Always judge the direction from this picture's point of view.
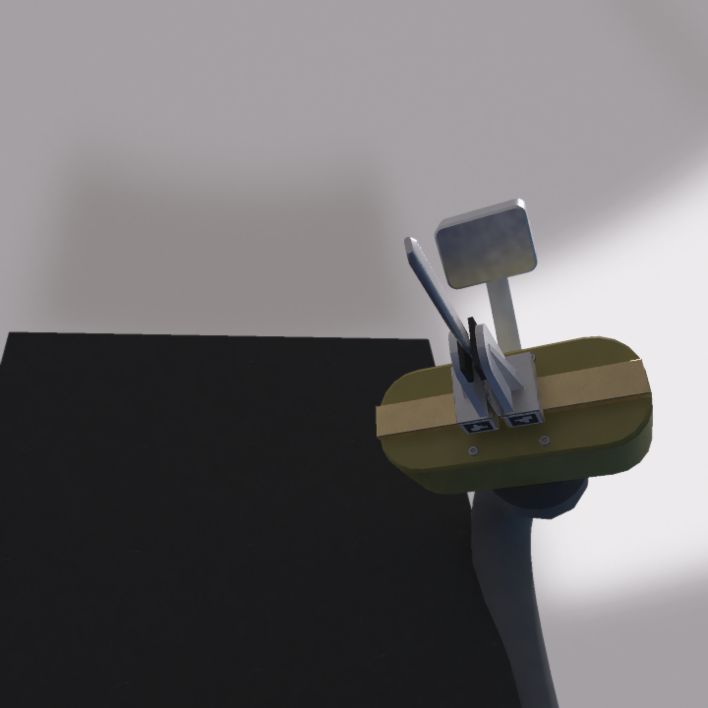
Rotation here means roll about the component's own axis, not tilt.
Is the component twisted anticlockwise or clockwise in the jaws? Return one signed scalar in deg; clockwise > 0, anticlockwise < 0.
-6
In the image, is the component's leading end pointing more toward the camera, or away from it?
toward
